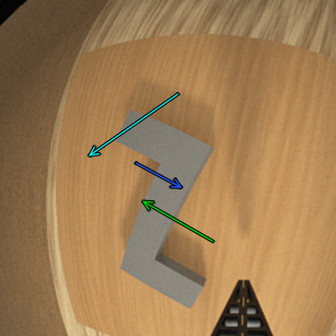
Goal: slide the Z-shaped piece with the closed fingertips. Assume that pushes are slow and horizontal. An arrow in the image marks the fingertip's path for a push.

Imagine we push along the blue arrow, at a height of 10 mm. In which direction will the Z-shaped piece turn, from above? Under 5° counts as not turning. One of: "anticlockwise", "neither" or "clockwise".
clockwise
